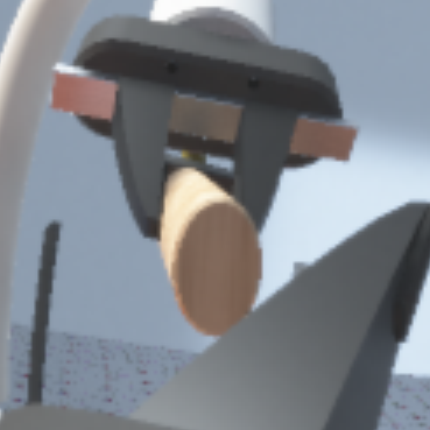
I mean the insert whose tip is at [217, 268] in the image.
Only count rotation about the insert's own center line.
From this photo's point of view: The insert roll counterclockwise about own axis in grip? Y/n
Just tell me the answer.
yes
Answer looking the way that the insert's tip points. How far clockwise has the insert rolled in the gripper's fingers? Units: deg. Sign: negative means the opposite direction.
4
